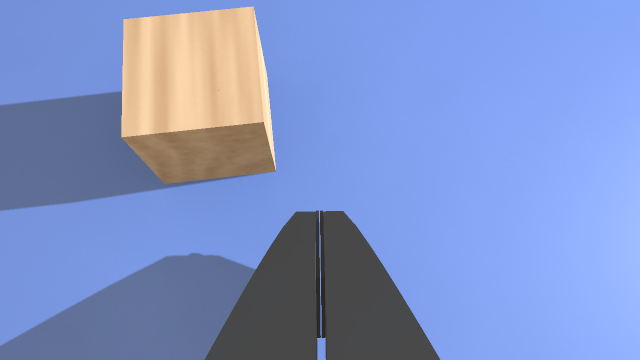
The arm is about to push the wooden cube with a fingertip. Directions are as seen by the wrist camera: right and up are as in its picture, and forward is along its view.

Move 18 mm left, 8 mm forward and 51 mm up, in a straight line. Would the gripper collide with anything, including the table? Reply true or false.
true

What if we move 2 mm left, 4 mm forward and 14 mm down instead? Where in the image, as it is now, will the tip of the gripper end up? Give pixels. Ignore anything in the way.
(312, 293)
